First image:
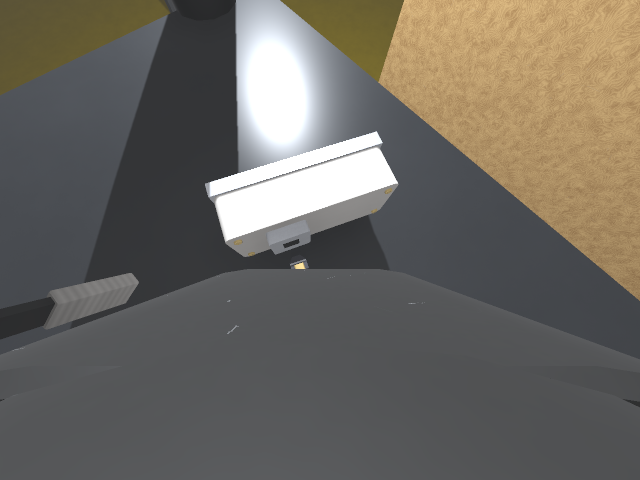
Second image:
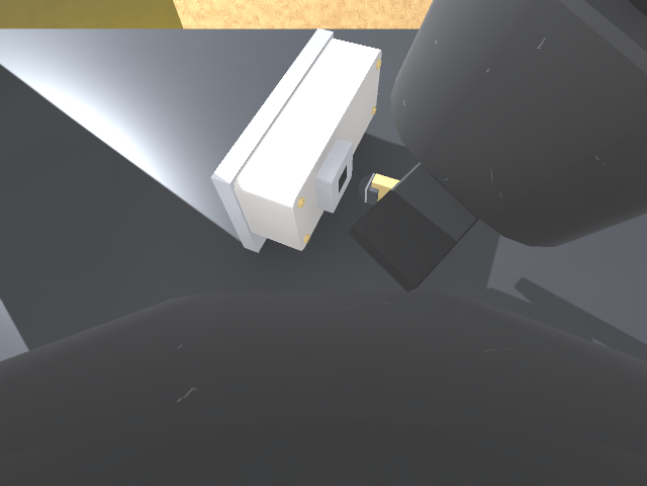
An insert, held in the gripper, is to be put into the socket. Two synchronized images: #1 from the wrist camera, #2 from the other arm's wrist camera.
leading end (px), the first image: (296, 256)
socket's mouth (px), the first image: (291, 243)
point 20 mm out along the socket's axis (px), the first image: (303, 277)
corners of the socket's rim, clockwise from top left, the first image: (282, 244), (298, 238), (299, 243), (284, 248)
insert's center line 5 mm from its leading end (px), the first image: (298, 265)
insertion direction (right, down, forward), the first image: [-0.35, -0.90, 0.25]
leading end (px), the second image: (360, 185)
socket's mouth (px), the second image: (342, 179)
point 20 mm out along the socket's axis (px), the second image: (387, 193)
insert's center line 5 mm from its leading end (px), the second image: (371, 188)
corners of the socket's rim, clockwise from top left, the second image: (346, 164), (346, 178), (338, 193), (338, 180)
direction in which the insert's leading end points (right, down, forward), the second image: [-0.90, -0.34, 0.28]
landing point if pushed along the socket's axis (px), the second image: (342, 179)
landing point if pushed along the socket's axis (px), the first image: (291, 243)
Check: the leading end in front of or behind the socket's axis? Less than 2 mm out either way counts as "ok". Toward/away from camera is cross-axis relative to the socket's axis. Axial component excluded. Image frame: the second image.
ok
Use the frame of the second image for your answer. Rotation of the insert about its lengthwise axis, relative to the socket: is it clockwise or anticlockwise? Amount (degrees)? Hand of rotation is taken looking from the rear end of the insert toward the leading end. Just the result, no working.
0.0 deg
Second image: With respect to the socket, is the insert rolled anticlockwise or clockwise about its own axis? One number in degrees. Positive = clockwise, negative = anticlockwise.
0.0
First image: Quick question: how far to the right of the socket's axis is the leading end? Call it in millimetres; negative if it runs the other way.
0.0
